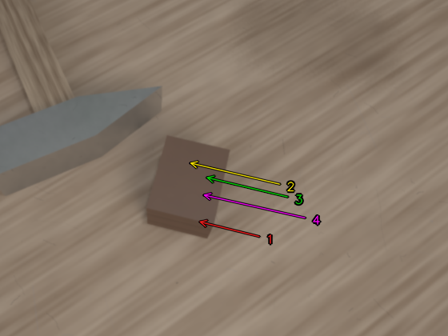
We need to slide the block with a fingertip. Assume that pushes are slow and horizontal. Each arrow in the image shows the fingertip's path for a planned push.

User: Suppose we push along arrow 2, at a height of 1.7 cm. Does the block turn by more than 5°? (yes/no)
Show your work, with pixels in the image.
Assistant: The push goes from (279, 184) to (190, 163).
In the image, it goes mostly left.
The center of mass is at (187, 187). Projected to the push's height, it's at (188, 182).
The push's line passes above the center of mass.
Pushing left, above the center of mass, turns it counterclockwise.
Answer: yes
